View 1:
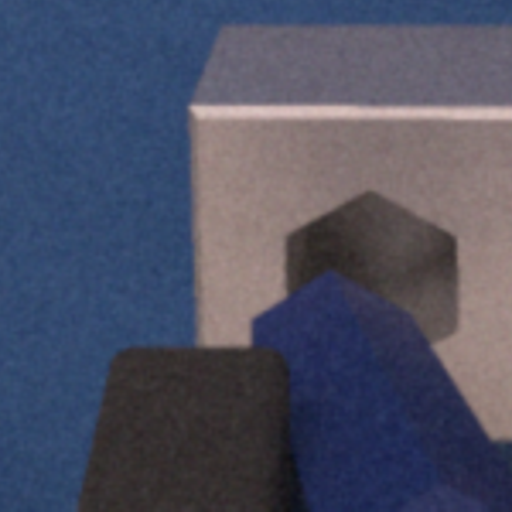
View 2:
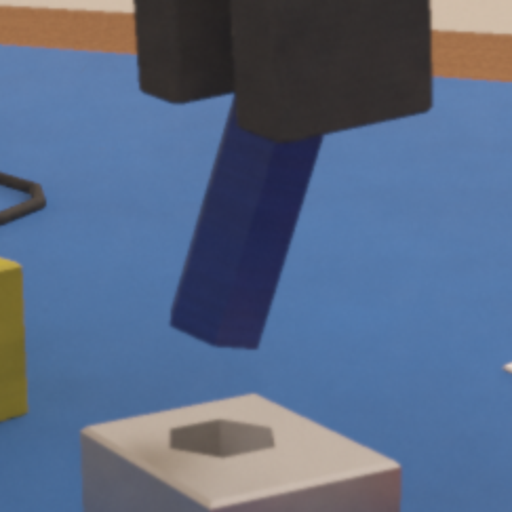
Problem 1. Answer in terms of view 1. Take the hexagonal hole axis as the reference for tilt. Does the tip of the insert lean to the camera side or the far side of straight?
It leans to the far side, by 15°.
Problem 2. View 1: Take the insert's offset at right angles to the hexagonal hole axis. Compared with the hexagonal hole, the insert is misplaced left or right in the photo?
Left
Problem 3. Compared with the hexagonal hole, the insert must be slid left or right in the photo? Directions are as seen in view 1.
Right
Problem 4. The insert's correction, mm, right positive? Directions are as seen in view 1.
2 mm
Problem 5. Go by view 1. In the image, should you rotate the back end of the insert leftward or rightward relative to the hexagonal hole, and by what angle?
Leftward, 8°
